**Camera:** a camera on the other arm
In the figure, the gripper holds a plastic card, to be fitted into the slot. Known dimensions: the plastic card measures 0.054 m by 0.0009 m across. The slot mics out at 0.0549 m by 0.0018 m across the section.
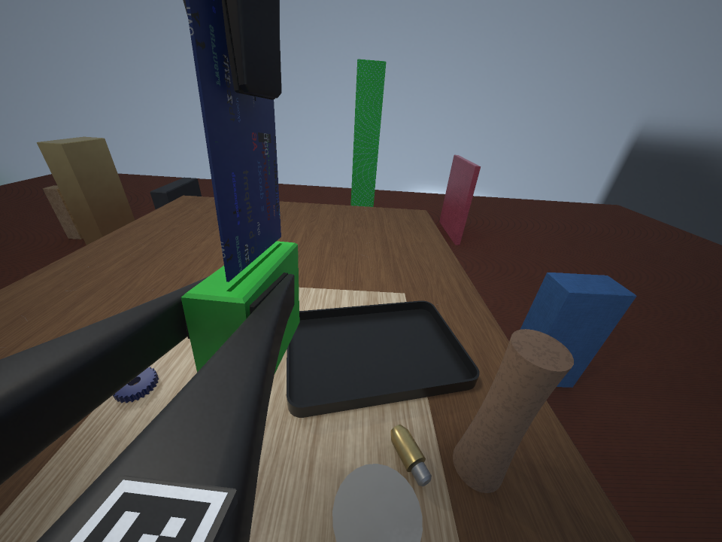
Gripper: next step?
It's lined up and straight, so slide it straight in.
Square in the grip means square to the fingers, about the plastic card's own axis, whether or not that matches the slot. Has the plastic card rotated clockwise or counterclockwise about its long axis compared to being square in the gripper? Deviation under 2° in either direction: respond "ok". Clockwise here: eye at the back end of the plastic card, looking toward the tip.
counterclockwise
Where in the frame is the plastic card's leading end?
(259, 255)
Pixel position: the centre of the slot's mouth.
(260, 262)
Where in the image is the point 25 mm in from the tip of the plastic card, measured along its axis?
(254, 196)
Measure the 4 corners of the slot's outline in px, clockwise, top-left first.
(226, 290), (279, 243), (282, 243), (231, 290)
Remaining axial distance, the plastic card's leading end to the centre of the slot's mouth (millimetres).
3.4 mm
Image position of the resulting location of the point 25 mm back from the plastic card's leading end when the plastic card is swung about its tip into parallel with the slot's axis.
(254, 196)
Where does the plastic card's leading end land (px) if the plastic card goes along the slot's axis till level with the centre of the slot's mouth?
(260, 262)
